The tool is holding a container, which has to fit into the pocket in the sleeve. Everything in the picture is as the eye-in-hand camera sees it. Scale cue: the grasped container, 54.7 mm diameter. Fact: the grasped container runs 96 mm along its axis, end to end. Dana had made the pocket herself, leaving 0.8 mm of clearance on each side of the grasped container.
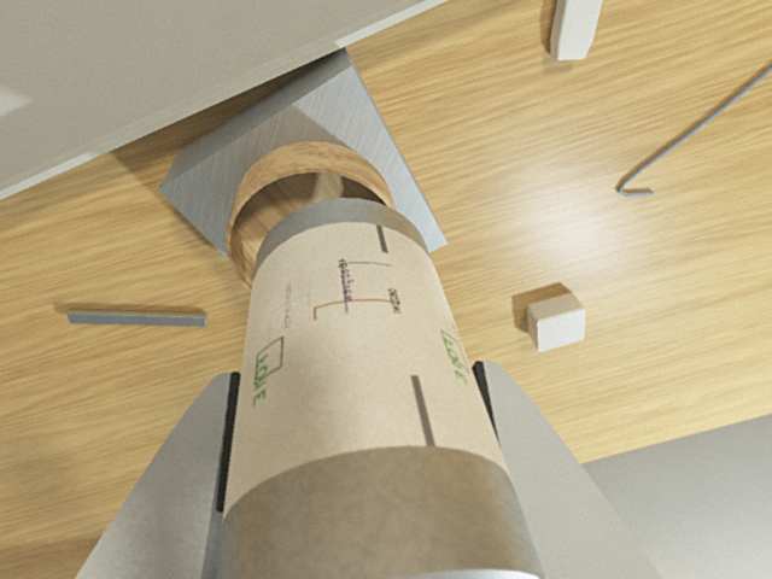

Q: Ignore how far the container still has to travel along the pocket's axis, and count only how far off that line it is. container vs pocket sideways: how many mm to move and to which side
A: 7.9 mm, left

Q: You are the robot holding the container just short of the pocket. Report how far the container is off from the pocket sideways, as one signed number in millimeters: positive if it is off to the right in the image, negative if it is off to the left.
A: +7.9 mm

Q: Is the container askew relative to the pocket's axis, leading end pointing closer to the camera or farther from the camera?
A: closer

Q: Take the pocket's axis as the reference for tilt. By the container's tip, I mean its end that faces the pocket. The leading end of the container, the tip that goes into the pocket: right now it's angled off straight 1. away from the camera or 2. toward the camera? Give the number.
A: 2

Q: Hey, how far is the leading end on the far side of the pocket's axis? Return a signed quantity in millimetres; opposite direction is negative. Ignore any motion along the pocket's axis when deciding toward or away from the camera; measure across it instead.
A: +0.7

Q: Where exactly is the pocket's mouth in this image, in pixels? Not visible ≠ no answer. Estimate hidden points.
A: (318, 251)

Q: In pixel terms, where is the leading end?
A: (344, 270)

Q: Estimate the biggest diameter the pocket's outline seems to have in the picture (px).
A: 170

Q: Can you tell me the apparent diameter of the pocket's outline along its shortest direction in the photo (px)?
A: 140

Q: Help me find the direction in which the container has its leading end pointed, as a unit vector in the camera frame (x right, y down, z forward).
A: [-0.14, -0.66, 0.74]

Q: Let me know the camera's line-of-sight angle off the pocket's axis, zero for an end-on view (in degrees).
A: 34

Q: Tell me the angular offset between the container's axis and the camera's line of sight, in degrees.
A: 39

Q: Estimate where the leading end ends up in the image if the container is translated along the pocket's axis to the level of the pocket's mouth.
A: (341, 251)

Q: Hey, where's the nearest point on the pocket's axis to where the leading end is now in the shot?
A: (318, 271)
